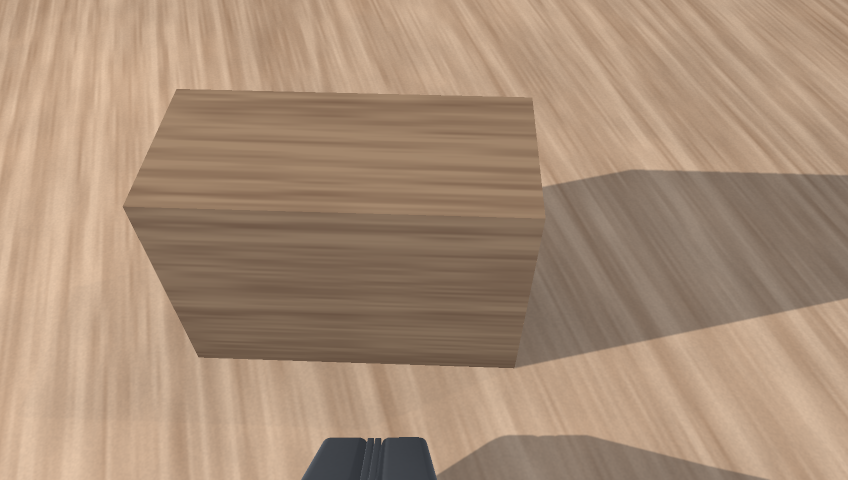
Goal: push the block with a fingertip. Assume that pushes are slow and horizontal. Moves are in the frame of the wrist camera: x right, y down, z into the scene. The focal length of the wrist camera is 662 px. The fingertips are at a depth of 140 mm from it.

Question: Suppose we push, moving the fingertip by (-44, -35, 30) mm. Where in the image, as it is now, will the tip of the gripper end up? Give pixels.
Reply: (211, 291)

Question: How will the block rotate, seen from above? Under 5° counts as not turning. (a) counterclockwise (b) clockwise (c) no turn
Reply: b
